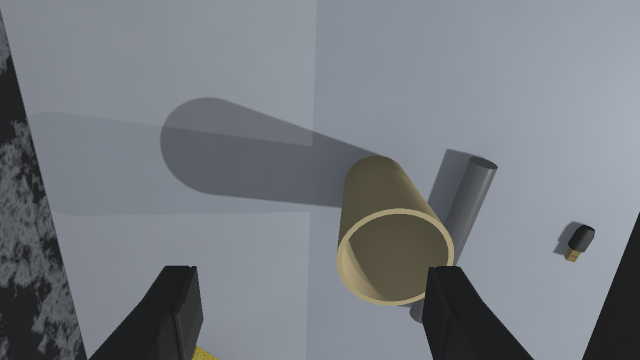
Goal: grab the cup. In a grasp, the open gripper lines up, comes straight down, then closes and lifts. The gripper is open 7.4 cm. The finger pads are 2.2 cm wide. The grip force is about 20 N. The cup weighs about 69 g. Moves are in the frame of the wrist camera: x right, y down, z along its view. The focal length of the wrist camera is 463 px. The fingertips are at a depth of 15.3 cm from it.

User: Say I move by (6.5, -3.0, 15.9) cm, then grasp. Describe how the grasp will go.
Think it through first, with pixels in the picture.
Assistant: Open fingertips: (357, 191) and (467, 191)
Their height above the table: 6.6 cm
Way in: a finger hits the cup at (363, 219).
Answer: A finger hits the cup on the way in.

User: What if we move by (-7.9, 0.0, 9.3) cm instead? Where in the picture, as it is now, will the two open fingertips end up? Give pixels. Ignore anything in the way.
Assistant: (96, 250) and (237, 250)

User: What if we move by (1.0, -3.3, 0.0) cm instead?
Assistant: (231, 193) and (455, 194)

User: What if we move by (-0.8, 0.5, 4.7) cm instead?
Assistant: (209, 277) and (381, 278)

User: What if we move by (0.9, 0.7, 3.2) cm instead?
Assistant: (244, 290) and (429, 290)

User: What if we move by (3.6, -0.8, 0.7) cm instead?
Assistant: (309, 264) and (523, 265)

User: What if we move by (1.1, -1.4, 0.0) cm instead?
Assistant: (233, 251) and (457, 252)
